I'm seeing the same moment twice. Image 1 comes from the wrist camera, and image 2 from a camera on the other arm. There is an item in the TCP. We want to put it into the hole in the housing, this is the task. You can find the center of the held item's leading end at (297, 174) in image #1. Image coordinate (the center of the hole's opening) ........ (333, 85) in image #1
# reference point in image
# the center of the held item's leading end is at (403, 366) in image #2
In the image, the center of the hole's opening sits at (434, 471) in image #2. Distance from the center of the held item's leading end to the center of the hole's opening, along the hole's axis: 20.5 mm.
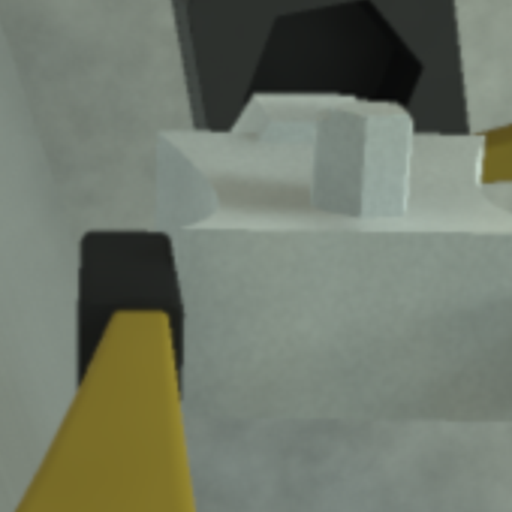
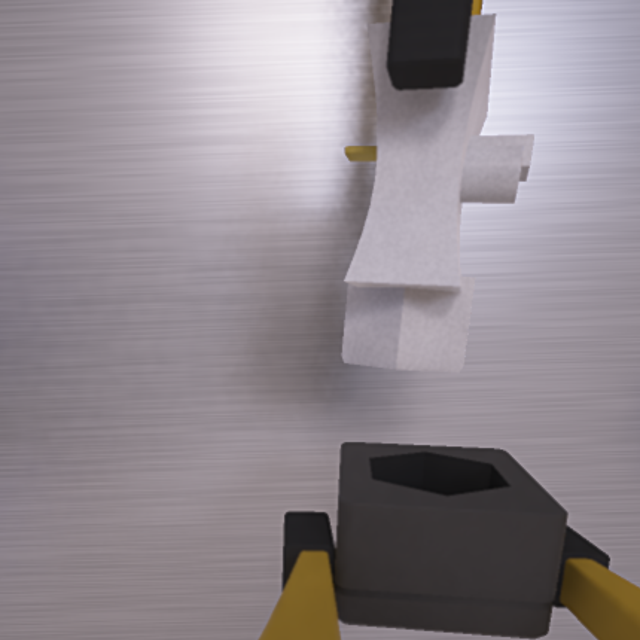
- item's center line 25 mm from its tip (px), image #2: (416, 249)
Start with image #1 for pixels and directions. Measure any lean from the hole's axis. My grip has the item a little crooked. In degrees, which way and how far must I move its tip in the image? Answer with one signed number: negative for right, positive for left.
4°
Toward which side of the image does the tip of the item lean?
Right
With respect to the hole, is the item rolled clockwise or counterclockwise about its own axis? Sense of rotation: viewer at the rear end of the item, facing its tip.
clockwise
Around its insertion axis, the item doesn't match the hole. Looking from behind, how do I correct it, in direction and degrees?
Counter-clockwise by 12°
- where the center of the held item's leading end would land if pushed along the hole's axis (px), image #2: (396, 454)
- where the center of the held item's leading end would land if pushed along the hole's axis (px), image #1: (269, 138)
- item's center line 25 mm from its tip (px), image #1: (329, 226)
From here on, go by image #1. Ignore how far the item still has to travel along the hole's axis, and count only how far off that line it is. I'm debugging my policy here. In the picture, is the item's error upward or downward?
Downward
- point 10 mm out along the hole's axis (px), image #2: (439, 425)
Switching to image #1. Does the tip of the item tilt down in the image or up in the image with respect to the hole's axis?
down
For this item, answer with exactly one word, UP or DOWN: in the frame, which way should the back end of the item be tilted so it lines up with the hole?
DOWN
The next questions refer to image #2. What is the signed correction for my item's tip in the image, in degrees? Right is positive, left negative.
2°
